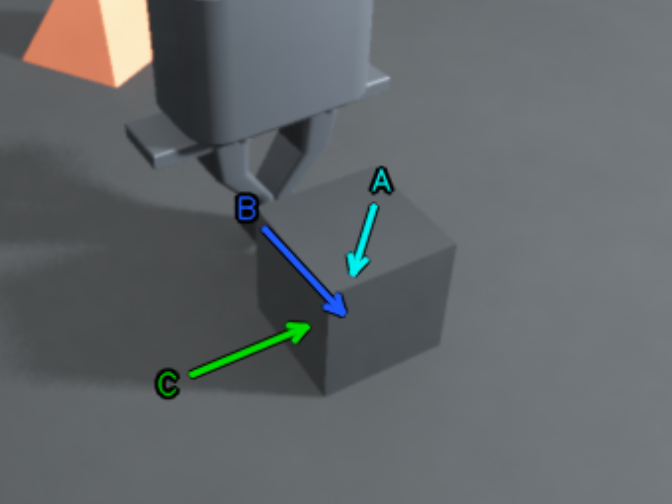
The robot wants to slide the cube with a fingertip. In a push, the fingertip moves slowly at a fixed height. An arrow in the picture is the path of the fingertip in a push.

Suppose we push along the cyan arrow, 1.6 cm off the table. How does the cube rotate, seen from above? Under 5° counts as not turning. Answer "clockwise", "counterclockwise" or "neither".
neither
